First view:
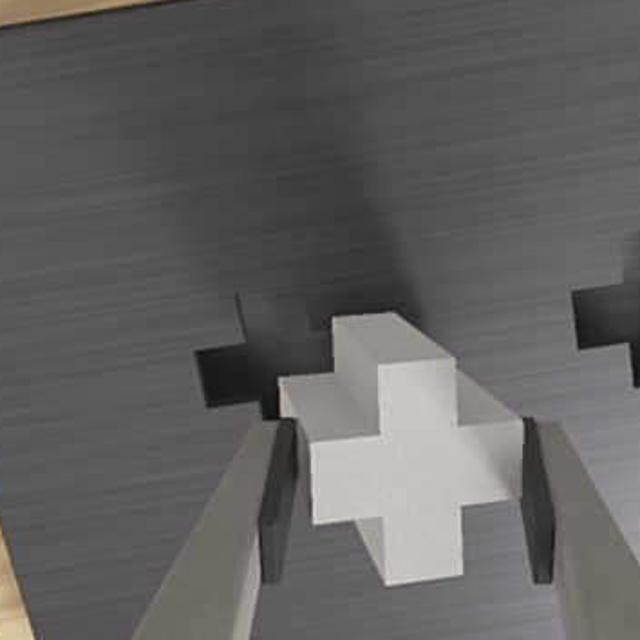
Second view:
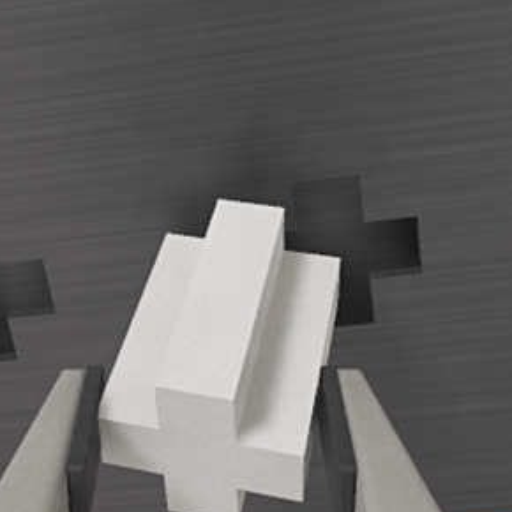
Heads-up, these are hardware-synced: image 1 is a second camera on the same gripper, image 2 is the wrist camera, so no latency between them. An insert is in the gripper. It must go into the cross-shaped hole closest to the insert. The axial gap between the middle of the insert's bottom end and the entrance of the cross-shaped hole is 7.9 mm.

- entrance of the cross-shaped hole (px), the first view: (284, 367)
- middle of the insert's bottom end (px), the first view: (366, 400)
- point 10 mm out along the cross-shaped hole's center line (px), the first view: (278, 398)
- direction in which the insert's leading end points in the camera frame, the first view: [-0.23, 0.00, 0.97]
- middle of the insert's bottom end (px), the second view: (252, 268)
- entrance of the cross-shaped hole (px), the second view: (334, 254)
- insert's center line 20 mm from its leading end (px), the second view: (223, 371)
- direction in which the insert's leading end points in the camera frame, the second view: [0.23, -0.58, 0.78]
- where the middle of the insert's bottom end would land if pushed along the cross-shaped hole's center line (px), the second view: (252, 243)
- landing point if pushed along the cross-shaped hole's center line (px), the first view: (366, 376)
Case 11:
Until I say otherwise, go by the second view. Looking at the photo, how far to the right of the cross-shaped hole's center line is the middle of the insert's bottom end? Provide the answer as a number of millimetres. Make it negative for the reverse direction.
-13
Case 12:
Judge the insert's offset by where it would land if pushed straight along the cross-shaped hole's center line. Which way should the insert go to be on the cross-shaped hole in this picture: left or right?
right
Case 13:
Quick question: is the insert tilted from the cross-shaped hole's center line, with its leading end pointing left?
no
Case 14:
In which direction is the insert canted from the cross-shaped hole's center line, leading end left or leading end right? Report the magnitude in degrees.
12.7° right
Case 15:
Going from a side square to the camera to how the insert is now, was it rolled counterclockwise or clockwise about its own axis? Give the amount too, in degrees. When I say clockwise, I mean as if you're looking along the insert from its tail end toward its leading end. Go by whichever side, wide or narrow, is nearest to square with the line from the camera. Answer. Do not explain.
11.7° counterclockwise
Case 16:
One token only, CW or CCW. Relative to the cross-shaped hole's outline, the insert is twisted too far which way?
CW
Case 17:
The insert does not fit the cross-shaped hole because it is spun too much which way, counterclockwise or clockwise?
clockwise
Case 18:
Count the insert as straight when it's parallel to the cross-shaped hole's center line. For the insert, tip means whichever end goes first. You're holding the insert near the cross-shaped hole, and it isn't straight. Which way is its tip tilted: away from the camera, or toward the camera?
toward
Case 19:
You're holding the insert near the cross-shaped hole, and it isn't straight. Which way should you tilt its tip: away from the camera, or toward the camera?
away
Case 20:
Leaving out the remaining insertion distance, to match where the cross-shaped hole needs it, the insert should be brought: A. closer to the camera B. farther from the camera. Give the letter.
B
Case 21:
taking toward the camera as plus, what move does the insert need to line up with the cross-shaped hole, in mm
-3 mm
